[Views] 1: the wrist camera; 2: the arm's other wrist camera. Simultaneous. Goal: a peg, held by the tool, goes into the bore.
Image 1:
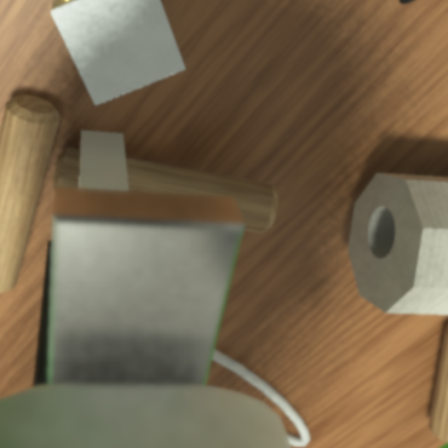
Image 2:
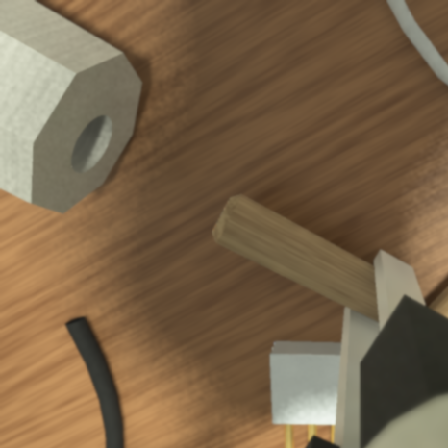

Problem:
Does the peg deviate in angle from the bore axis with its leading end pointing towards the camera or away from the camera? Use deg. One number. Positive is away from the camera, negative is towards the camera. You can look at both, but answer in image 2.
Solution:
-10

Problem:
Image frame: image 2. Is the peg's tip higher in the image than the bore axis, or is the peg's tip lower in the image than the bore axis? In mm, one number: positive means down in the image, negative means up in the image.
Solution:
+0.2

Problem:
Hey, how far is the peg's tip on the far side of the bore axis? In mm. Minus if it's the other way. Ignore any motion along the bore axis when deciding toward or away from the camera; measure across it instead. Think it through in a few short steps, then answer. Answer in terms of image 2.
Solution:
Image 2: leading end at (221, 214), bore at (92, 144)
Image 1: leading end at (272, 209), bore at (381, 232)
Let g be the gap along the axis, d the offset away from image 2's camera, and s the offset downward in image 2
s ≈ 0.2 mm
In image 2 it looks 30.9 mm out along the axis: 0.93 g + 0.38 d = 30.9
In image 1 it looks -4.9 mm across the axis (down is positive): -0.78 d - 0.62 s = -4.9
Solving: g = 30.7 mm, d = 6.1 mm
Answer: +6.1

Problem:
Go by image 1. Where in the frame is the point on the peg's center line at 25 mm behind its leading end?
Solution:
(185, 194)

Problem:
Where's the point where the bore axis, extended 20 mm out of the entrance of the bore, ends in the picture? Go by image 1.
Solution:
(313, 229)

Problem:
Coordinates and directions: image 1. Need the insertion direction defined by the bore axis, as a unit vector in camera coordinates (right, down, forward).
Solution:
[0.99, 0.05, 0.15]

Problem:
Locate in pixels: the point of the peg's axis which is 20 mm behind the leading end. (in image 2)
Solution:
(290, 250)

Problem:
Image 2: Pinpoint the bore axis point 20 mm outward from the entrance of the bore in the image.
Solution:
(175, 189)

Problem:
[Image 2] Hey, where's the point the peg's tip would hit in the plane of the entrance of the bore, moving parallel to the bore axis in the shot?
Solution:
(102, 151)

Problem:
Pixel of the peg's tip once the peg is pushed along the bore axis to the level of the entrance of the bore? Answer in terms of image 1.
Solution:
(375, 215)
